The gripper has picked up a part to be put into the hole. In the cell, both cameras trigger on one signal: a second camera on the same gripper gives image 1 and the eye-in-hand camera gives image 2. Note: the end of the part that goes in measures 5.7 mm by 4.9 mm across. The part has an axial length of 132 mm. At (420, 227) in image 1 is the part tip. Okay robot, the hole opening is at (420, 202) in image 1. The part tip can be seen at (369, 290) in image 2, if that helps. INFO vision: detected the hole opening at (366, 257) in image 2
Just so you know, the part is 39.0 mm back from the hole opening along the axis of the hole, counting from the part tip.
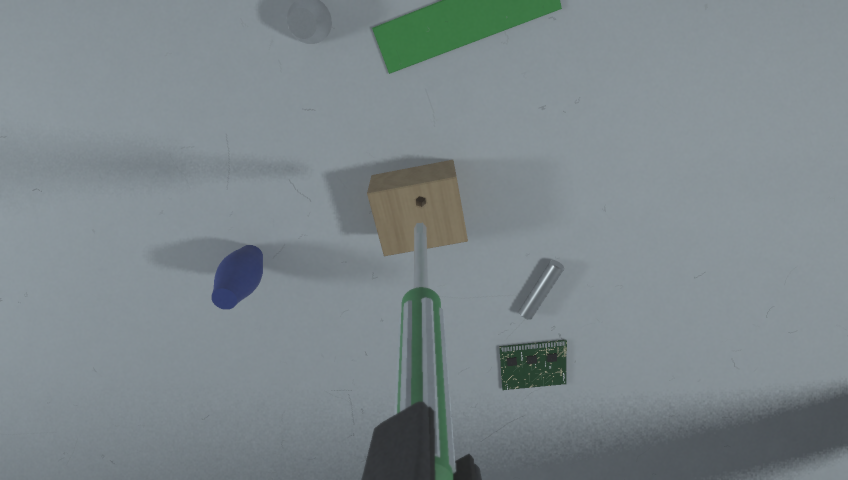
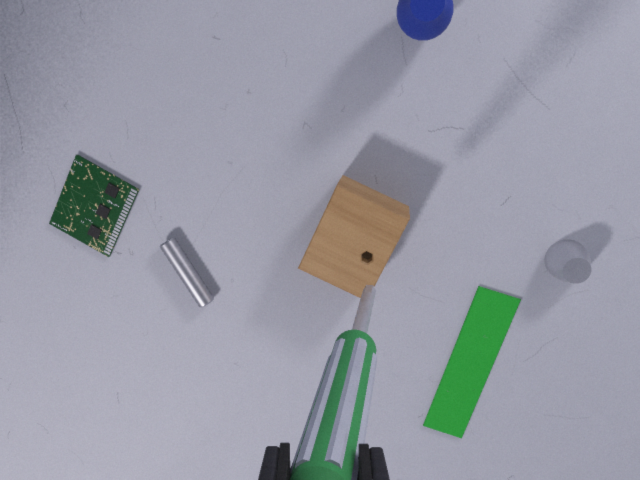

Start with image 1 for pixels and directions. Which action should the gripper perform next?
Swing the part's rear end 2° towards the camera, pivoting on its tip. Roll it 24° clockwise, as seen from its rear end. Move the part 4.1 mm away from the camera. Then push it straight in.
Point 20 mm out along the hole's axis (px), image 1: (420, 217)
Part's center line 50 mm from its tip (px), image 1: (421, 290)
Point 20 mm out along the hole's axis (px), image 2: (364, 270)
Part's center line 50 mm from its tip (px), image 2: (357, 338)
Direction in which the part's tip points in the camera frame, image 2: [0.17, -0.25, 0.95]
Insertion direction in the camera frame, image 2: [0.13, -0.27, 0.95]
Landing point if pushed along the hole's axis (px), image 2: (373, 262)
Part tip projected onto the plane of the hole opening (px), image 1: (420, 195)
